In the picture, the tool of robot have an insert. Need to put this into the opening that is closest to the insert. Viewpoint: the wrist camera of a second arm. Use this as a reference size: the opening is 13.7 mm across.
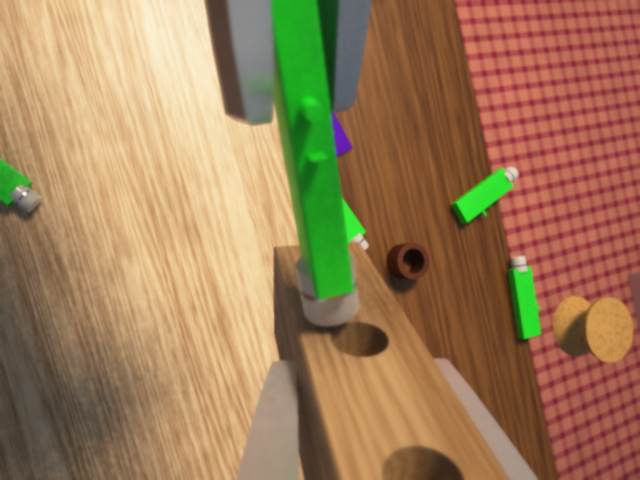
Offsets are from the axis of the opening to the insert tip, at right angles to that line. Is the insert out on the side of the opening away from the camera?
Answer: Yes
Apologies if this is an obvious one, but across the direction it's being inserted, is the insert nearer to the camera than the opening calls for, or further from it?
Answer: further
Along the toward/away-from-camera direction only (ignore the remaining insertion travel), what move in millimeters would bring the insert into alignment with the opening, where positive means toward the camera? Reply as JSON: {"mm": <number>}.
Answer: {"mm": 5.9}
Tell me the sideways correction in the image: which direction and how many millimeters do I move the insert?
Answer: Right, 7.0 mm
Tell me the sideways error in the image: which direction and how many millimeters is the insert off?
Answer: Left, 7.0 mm
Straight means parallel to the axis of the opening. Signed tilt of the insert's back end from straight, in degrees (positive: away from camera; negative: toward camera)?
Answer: -2.5°
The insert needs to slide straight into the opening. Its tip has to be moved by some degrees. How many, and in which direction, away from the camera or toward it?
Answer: 2.5 degrees, toward the camera.
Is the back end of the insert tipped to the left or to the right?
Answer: left
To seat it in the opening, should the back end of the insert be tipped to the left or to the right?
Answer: right
